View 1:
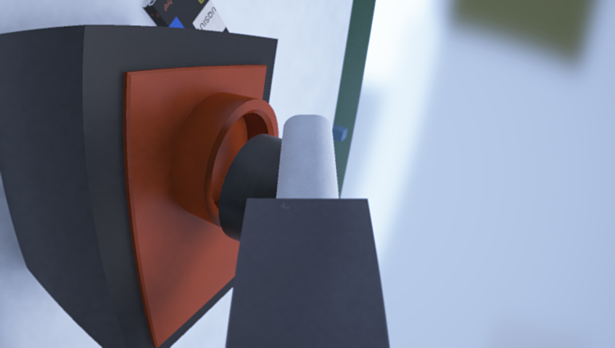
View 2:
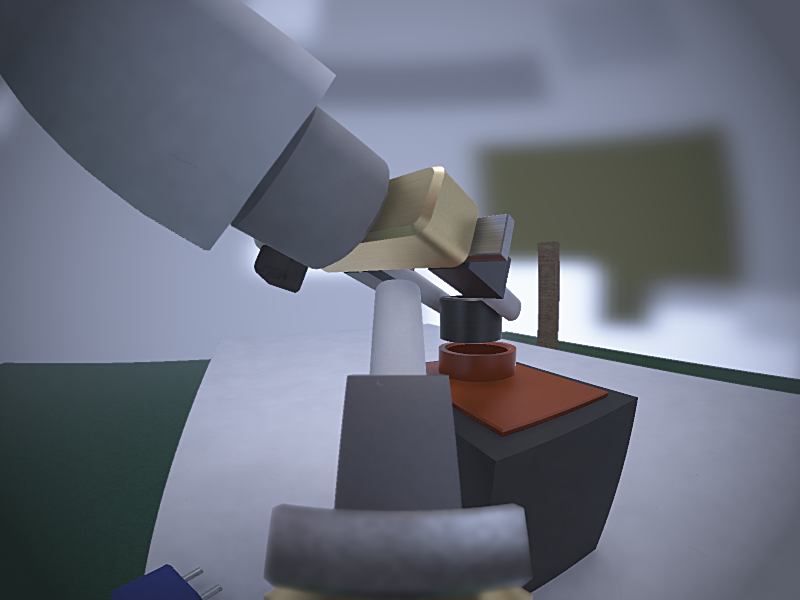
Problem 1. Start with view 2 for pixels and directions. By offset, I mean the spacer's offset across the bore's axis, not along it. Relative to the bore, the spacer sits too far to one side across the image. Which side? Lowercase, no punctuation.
left

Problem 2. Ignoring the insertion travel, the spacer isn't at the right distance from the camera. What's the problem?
It's too close to the camera.

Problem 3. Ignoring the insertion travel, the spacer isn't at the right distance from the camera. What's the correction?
Move it farther from the camera.

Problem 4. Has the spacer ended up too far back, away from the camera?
No
